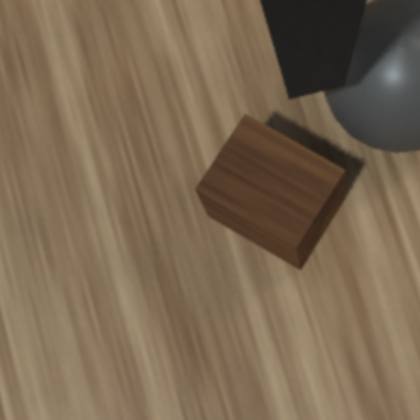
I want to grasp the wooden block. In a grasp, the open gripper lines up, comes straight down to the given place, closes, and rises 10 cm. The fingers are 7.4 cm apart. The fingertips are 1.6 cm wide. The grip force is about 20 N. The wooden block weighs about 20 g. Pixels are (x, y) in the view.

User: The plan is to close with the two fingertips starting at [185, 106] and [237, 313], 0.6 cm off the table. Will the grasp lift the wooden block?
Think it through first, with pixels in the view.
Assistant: Way in: clear.
The fingers overlap it by 2.5 cm from their tips.
They meet a corner or a slope.
That's too steep for friction to hold.
Answer: No
